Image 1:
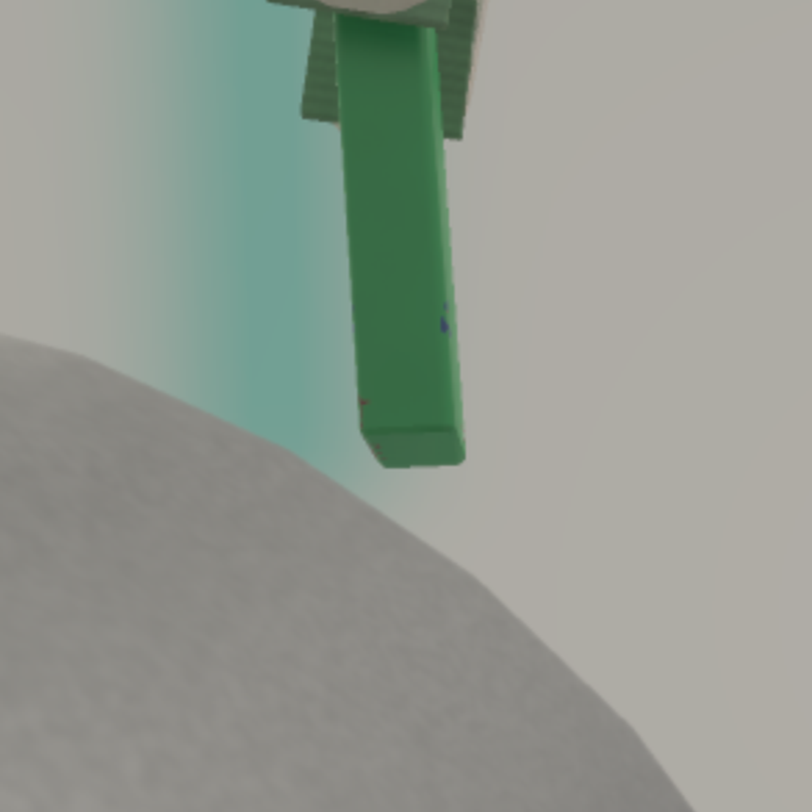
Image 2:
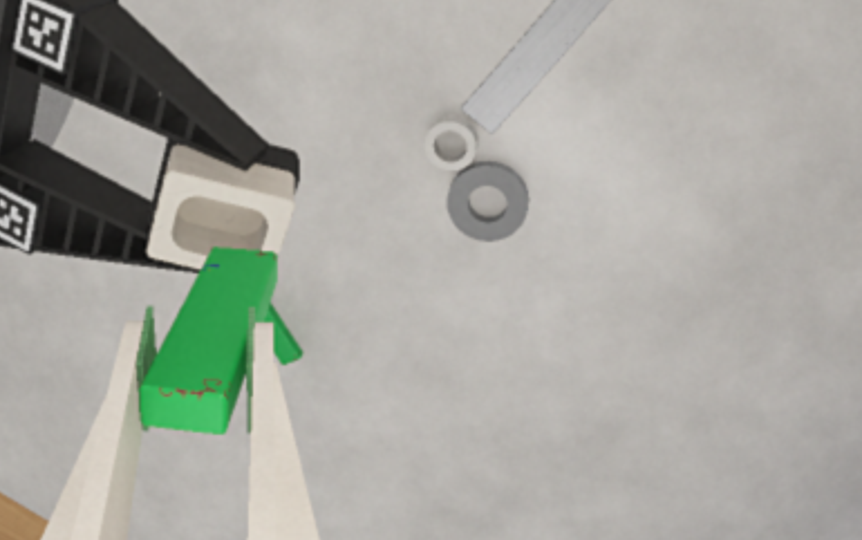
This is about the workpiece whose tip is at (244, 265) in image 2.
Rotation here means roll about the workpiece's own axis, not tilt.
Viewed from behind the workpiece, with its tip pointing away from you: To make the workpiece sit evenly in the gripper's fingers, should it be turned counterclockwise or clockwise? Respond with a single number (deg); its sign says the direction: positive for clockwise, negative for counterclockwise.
-0.6
